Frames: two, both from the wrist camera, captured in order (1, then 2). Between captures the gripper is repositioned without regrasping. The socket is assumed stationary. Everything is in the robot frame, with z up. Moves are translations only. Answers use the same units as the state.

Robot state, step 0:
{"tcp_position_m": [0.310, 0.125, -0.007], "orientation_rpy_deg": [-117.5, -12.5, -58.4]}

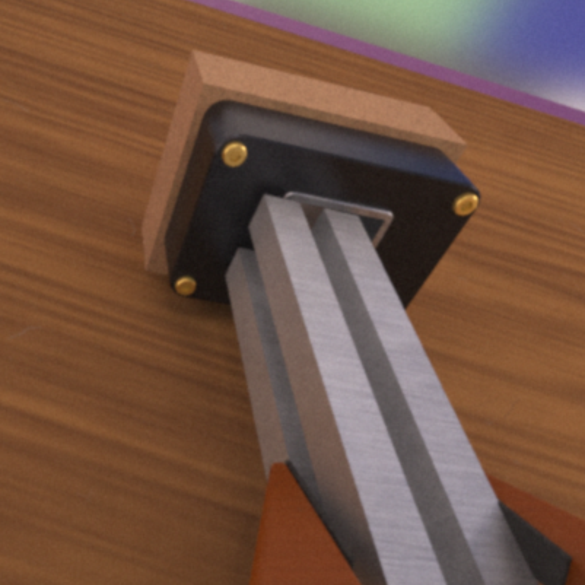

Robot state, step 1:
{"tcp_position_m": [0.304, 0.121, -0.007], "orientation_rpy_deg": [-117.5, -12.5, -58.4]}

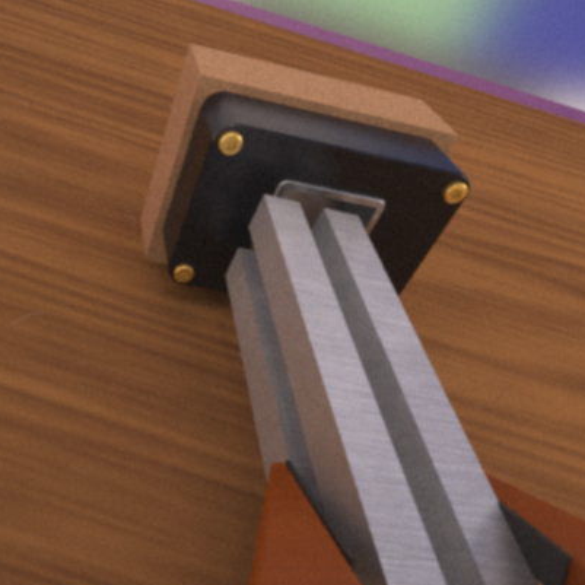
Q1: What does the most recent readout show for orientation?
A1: [-117.5, -12.5, -58.4]
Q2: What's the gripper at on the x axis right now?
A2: 0.304 m
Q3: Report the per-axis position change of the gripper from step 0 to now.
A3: [-0.006, -0.004, 0.000]
